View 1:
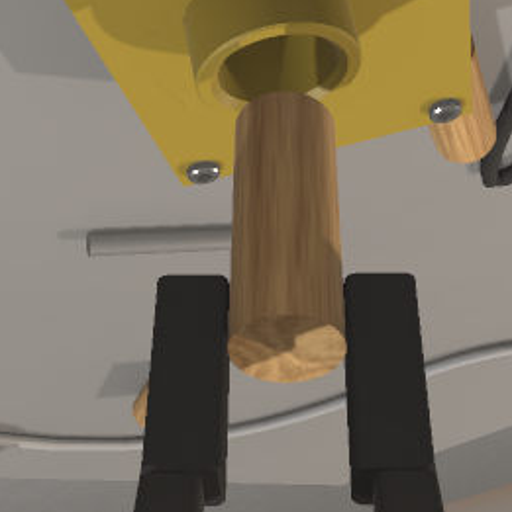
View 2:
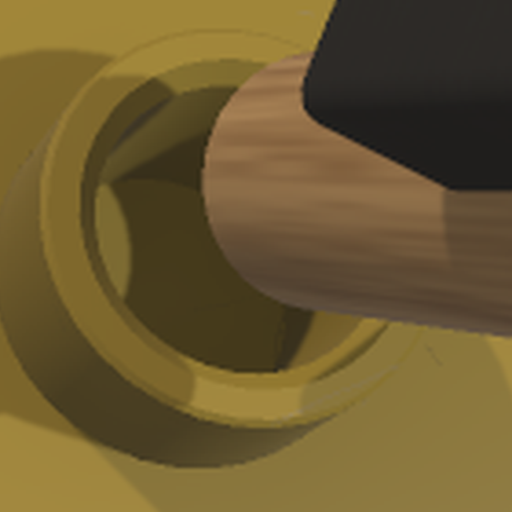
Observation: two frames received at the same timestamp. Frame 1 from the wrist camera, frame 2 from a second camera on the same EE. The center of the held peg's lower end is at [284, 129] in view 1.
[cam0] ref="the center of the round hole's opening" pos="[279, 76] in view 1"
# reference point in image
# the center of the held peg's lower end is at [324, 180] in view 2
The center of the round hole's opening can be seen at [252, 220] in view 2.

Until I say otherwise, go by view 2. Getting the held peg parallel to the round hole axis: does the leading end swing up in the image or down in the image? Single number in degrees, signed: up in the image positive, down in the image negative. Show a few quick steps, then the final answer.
Leading end at [324, 180]
10 mm back along its center line: [406, 182]
If it were straight, that would be at [394, 119]
The difference has a component of 54.7 px down in the image
At about 16.99 px/mm, that's 54.7 / 16.99 = 3.2 mm
Its back end leans asin(3.2 / 10) = 19° that way, so its leading end points up in the image
=> -19
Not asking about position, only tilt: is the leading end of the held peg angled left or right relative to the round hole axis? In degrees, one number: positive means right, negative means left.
-7
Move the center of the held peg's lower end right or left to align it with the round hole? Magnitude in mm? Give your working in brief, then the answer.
Leading end at [324, 180], round hole at [252, 220]
Gap along the axis ≈ 9.6 mm
Pushed straight in, it lands at [266, 231]
Its miss has a component of 14.3 px right
Scale that way ≈ 15.59 px/mm
Offset = 14.3 / 15.59 = 0.9 mm
=> Left, 0.9 mm
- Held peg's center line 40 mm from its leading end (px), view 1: [287, 345]
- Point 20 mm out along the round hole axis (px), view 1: [304, 190]
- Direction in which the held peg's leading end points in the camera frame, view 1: [-0.01, -0.78, 0.62]
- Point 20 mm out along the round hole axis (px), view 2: [382, 103]
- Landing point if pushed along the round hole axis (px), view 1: [273, 75]
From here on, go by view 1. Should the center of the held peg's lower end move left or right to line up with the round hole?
Right
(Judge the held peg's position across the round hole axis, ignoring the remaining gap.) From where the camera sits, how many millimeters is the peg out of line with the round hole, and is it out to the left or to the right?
1.0 mm, to the left
